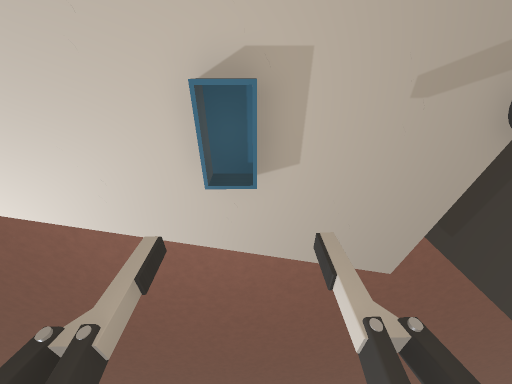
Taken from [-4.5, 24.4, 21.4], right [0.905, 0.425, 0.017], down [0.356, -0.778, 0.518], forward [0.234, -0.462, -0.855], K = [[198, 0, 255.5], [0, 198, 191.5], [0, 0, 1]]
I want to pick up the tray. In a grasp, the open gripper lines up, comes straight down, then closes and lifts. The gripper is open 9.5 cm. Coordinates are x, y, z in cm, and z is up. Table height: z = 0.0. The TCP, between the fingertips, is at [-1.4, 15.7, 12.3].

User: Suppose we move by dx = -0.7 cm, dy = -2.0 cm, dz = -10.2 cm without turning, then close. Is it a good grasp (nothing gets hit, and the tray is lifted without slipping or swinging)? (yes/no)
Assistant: yes

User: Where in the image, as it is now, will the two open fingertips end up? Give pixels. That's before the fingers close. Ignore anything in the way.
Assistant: [189, 185] and [274, 184]

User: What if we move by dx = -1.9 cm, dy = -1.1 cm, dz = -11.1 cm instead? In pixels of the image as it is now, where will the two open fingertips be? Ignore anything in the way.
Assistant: [183, 171] and [268, 169]

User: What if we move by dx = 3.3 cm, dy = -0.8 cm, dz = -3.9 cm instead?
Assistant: [219, 227] and [329, 225]

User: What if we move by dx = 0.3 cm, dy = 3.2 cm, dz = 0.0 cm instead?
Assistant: [181, 207] and [350, 203]

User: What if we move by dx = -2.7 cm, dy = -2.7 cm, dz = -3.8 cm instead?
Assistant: [141, 221] and [256, 218]
